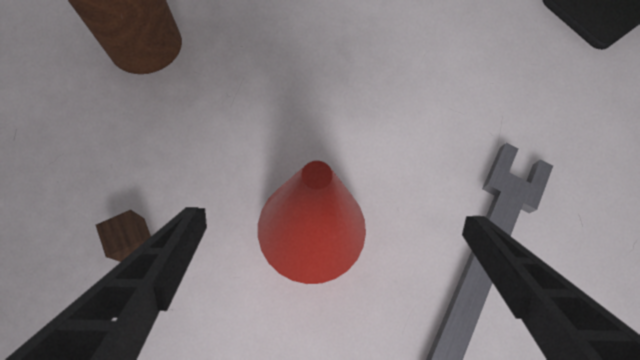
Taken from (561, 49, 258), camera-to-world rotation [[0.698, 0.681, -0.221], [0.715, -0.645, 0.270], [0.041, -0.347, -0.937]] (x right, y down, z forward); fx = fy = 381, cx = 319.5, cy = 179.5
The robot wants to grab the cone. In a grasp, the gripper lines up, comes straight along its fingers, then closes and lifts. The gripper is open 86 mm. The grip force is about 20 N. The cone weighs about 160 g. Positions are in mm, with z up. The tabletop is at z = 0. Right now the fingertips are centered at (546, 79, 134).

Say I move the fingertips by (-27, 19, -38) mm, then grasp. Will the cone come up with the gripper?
Yes

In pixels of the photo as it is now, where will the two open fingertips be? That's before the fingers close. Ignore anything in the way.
(221, 168) and (409, 175)

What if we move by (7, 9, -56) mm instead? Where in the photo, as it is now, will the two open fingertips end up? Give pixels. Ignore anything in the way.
(258, 245) and (439, 250)

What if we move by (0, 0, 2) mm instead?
(204, 217) and (464, 224)

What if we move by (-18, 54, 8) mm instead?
(289, 77) and (524, 87)

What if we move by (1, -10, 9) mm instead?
(175, 234) and (457, 242)
